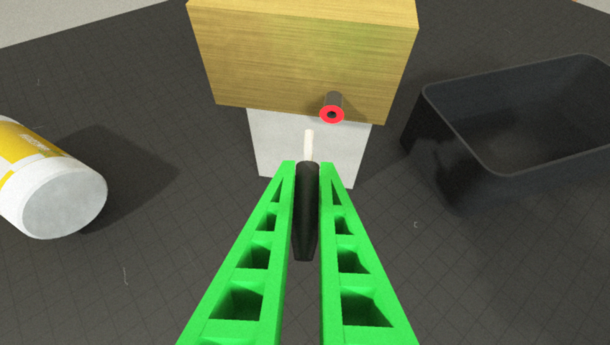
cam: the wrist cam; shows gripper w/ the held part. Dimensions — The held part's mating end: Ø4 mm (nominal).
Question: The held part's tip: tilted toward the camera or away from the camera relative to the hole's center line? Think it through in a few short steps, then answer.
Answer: Tip at (309, 131)
50 mm back along its center line: (304, 244)
If it were straight, that would be at (287, 237)
The difference has a component of 5.8 px away from the camera
At about 1.05 px/mm, that's 5.8 / 1.05 = 5.5 mm
Its rear end leans asin(5.5 / 50) = 6° that way, so its tip points toward the camera
So: Toward
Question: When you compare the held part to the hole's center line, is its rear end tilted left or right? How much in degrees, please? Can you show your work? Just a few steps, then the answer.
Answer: Tip at (309, 131)
50 mm back along its center line: (304, 244)
If it were straight, that would be at (287, 237)
The difference has a component of 17.2 px right
At about 2.87 px/mm, that's 17.2 / 2.87 = 6.0 mm
Its rear end leans asin(6.0 / 50) = 7° that way, so its tip points left
So: Right, 7 deg
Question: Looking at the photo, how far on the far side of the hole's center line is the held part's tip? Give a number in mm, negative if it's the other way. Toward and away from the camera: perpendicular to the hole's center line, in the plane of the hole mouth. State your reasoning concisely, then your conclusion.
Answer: Tip at (309, 131), hole at (331, 114)
Gap along the axis ≈ 6.0 mm
Pushed straight in, it lands at (311, 121)
Its miss has a component of 10.1 px away from the camera
Scale that way ≈ 1.65 px/mm
Offset = 10.1 / 1.65 = 6.1 mm
So: 6.1
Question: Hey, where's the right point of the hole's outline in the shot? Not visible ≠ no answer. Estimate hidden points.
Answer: (337, 115)
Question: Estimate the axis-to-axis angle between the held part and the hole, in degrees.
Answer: 9 deg
